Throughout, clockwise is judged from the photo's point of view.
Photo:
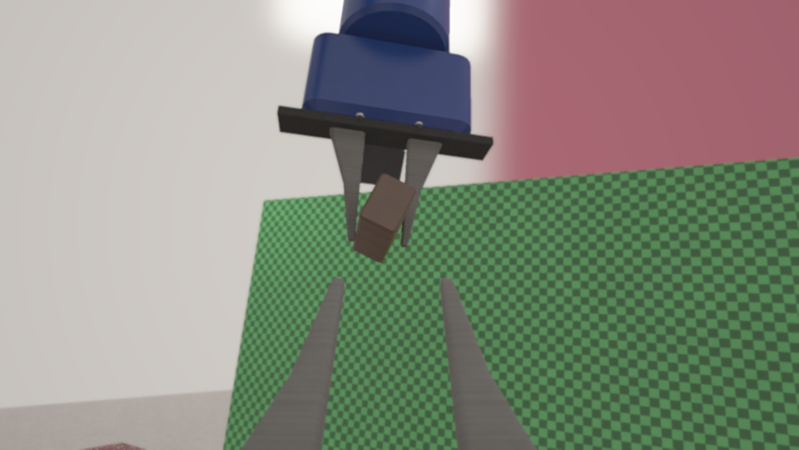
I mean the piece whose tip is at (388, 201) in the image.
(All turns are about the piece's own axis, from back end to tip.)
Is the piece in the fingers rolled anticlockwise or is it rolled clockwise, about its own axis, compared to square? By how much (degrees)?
clockwise, 21 degrees

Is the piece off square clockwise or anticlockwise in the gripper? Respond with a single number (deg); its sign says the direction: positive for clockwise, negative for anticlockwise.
21
